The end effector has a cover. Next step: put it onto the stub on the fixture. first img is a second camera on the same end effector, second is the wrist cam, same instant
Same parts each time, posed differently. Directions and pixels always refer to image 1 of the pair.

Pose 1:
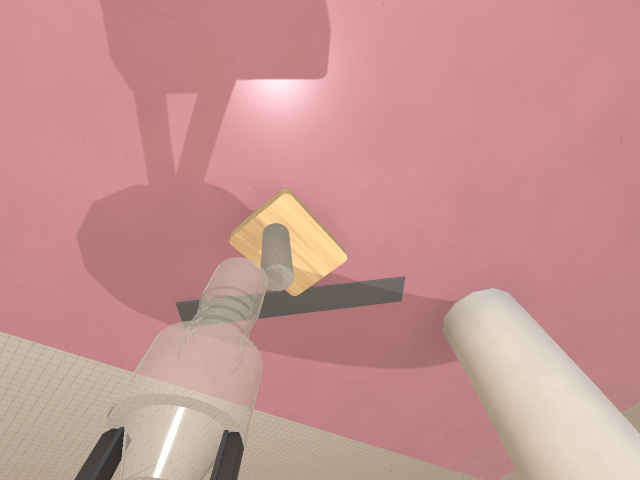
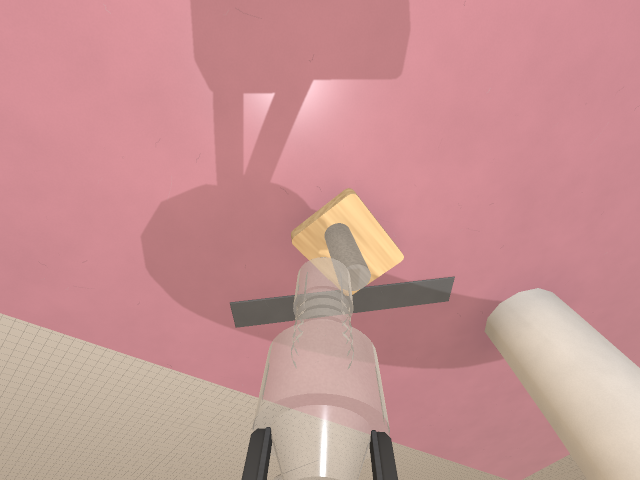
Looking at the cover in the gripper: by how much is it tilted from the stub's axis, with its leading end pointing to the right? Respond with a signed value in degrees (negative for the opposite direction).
9

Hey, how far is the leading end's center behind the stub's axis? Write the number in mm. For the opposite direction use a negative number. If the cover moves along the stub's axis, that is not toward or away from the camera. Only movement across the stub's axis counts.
-3.2

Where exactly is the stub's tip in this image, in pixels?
(277, 278)

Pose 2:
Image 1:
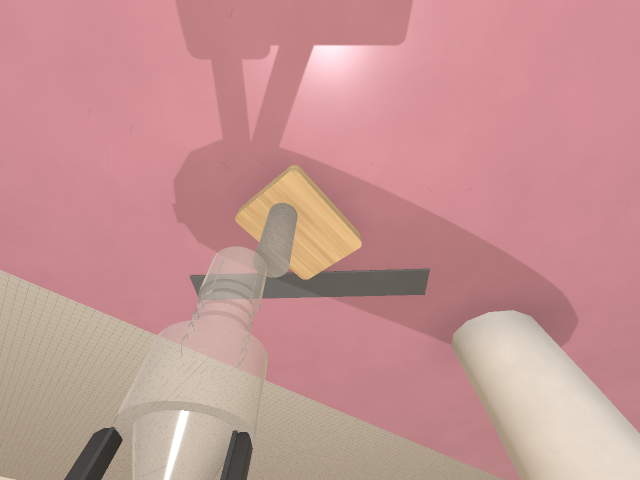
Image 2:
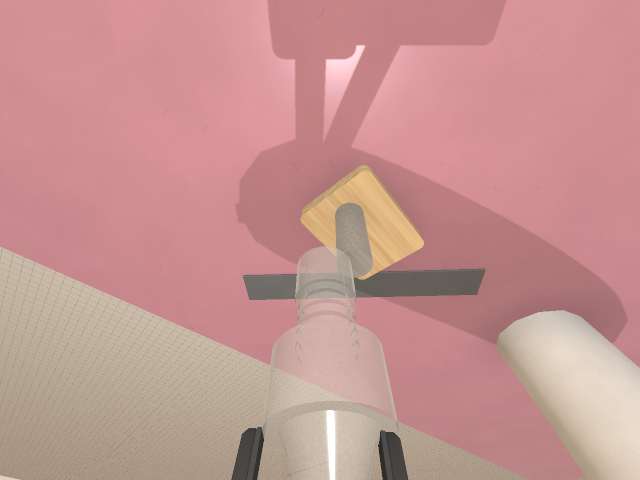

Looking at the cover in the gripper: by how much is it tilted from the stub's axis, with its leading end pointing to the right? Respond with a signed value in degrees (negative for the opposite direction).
-2

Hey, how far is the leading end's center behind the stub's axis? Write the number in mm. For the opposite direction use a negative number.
5.9

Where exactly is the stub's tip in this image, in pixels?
(271, 264)
